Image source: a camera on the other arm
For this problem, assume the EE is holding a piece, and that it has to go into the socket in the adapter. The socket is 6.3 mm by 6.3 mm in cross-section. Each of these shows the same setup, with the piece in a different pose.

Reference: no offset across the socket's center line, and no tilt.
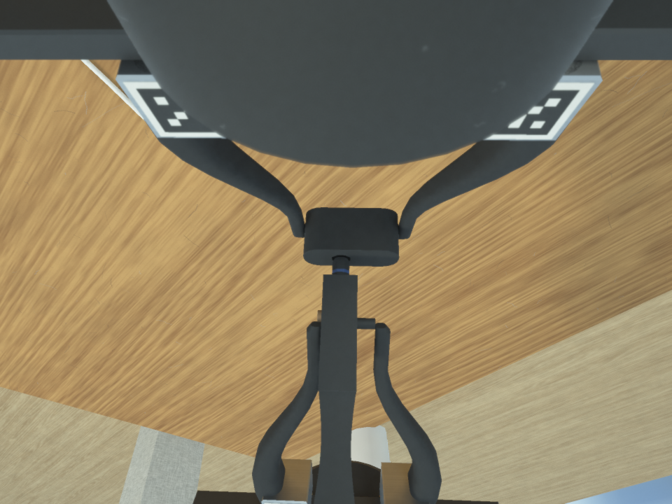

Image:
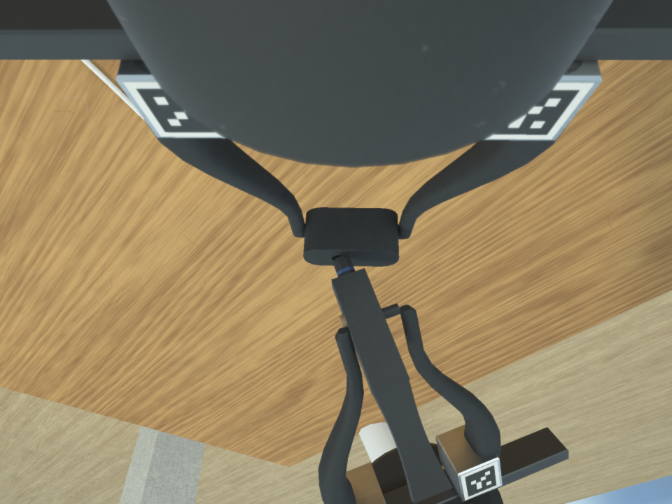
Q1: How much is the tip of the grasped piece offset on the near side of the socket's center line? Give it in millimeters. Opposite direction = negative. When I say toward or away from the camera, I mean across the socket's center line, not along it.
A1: 4
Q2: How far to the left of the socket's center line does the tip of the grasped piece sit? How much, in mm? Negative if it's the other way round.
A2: 0
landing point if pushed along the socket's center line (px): (340, 253)

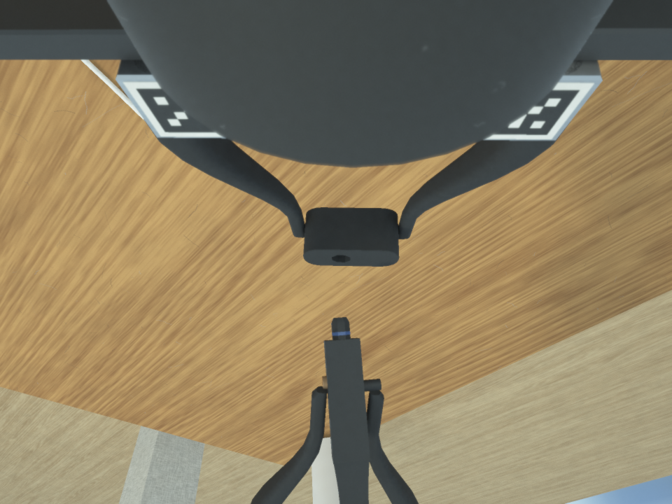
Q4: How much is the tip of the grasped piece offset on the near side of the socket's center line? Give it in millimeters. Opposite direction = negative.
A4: -2
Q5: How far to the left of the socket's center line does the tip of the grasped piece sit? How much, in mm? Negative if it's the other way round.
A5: 0
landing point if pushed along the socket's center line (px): (341, 261)

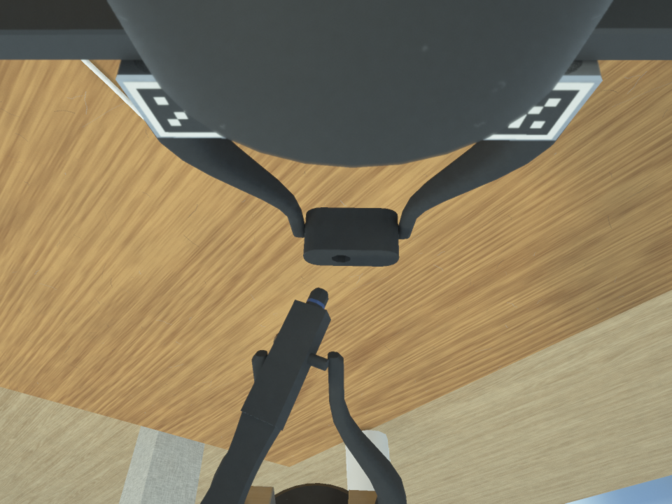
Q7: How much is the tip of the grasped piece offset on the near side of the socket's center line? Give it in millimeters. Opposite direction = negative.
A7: 0
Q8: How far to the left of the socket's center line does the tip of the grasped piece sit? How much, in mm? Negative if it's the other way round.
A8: 6
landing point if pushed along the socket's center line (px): (323, 257)

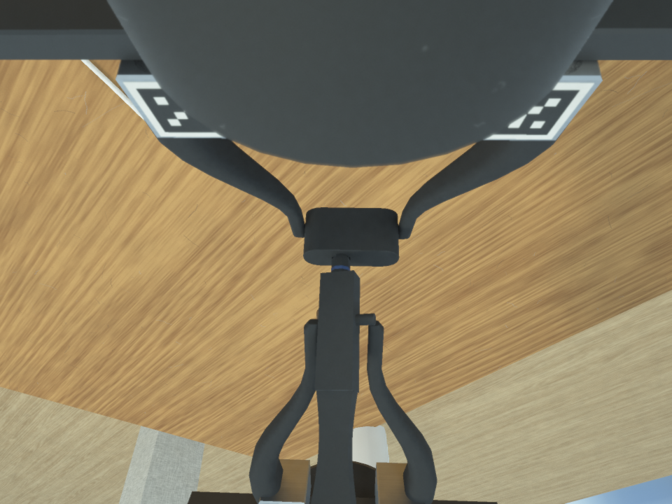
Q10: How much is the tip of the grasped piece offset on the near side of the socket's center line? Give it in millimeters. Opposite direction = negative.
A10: 3
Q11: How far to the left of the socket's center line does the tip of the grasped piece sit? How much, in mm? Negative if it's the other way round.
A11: 0
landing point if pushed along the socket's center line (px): (341, 255)

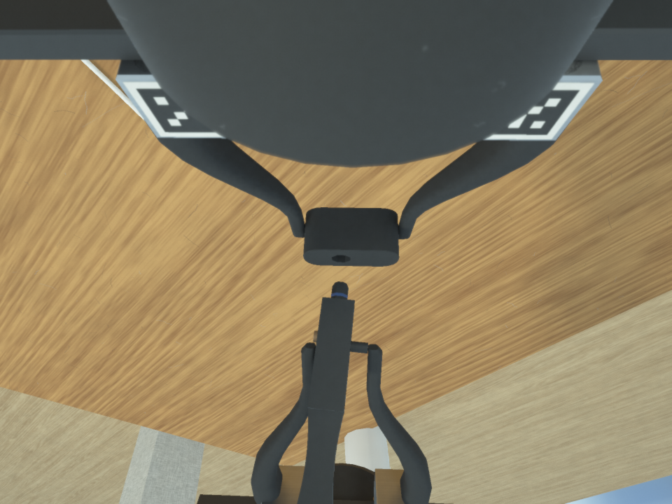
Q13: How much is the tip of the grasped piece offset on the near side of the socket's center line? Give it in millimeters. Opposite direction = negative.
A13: -11
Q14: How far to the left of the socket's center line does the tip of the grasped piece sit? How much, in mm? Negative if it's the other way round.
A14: 0
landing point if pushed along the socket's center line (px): (341, 270)
